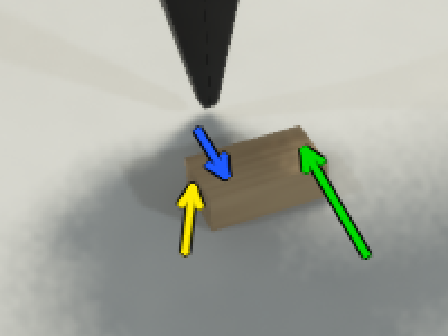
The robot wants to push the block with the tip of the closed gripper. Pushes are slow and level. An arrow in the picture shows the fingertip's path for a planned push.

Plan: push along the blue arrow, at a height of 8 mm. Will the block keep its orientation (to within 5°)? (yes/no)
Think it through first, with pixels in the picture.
The push goes from (198, 130) to (225, 175).
In the picture, it goes mostly down.
The center of mass is at (257, 177).
The push's line passes left of the center of mass.
Pushing down, left of the center of mass, turns it counterclockwise.
Answer: no
